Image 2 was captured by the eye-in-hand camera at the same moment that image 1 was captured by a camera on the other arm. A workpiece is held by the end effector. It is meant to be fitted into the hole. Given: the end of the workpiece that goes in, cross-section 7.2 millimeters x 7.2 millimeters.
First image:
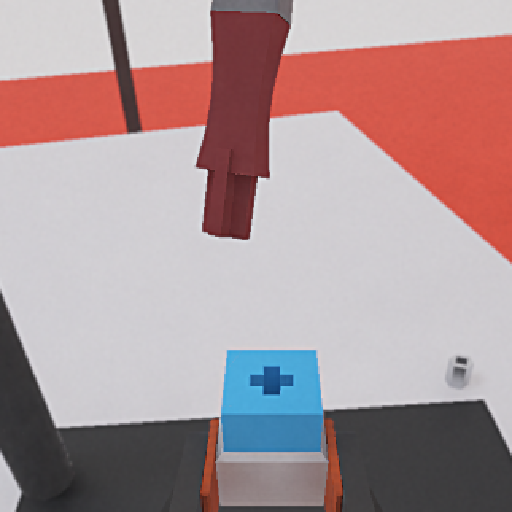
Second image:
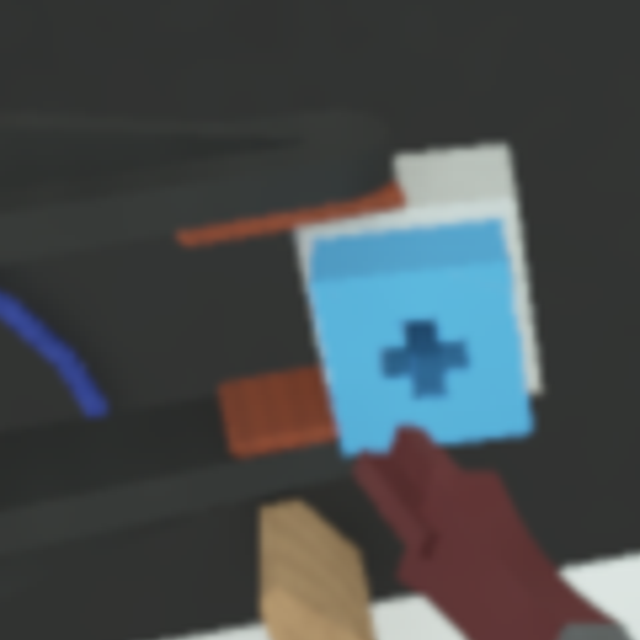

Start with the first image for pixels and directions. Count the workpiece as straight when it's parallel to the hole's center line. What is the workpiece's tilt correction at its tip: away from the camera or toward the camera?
The tip needs 22° away from the camera.

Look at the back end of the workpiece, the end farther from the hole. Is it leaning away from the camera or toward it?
Away

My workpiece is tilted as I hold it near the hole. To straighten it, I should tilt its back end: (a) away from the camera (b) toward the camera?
b

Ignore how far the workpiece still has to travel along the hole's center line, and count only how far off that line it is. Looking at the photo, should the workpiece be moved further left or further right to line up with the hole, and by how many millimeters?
Further right, 7.1 mm

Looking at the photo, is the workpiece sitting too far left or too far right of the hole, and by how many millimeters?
Too far left, 7.1 mm

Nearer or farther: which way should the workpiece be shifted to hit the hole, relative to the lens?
Farther

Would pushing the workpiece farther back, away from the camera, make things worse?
No

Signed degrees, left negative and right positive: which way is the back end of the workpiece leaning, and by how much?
+9°

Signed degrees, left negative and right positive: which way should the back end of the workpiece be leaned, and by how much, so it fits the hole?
-9°

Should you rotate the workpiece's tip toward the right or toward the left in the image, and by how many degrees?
Toward the right, 9°
